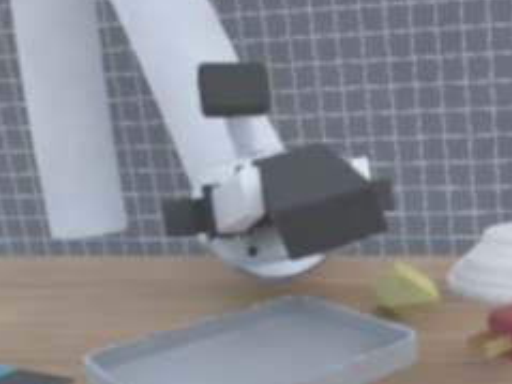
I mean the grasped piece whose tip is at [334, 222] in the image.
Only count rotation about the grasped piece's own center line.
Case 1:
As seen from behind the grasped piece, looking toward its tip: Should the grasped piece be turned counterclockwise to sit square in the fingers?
yes
